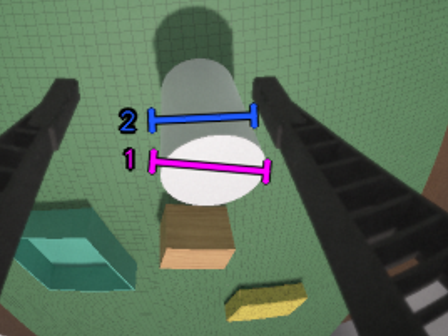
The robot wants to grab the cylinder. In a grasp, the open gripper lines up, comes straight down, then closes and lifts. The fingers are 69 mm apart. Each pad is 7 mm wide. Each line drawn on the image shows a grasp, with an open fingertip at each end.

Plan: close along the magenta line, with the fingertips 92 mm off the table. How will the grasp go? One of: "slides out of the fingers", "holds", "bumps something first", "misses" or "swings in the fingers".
holds
